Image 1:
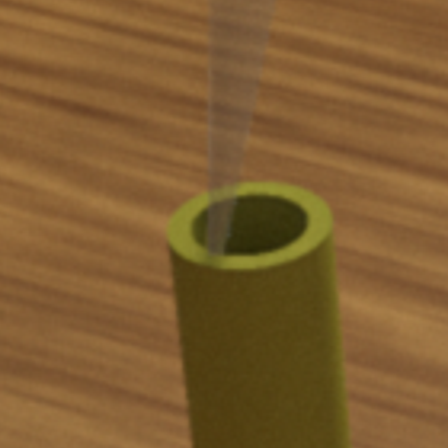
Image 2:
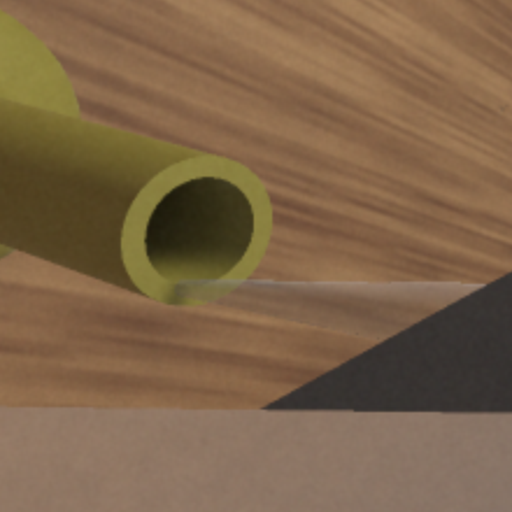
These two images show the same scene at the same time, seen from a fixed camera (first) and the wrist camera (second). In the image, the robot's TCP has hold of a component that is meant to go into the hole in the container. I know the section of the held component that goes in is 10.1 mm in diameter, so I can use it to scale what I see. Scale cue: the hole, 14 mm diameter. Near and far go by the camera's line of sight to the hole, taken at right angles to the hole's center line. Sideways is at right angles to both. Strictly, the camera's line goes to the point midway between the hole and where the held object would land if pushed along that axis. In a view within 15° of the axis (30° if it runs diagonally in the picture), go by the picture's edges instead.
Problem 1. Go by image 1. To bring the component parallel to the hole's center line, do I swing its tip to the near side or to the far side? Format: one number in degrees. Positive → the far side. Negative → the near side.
4

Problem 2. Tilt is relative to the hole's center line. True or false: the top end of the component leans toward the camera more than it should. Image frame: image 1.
False

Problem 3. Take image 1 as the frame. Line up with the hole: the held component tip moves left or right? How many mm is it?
Right, 4.2 mm

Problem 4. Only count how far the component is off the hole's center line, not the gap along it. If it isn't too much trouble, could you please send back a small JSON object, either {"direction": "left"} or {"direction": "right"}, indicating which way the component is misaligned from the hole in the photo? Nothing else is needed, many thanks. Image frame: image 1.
{"direction": "left"}

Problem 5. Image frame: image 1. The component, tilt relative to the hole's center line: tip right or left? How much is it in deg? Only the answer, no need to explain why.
Left, 11 degrees

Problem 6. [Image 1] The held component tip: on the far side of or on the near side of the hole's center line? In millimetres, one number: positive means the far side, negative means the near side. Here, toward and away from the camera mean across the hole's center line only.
-5.9

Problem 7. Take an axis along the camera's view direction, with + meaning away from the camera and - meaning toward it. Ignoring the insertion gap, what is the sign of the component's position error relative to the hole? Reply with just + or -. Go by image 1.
-
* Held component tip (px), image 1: [215, 252]
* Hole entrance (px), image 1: [249, 224]
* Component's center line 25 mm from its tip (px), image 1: [236, 56]
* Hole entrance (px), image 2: [202, 231]
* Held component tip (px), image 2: [181, 287]
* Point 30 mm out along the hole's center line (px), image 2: [376, 286]
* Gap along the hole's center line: 0.3 mm
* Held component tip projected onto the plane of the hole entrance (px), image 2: [180, 287]
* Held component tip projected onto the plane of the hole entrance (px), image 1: [216, 255]

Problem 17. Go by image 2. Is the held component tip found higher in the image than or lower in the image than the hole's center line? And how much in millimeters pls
Lower, 7.3 mm
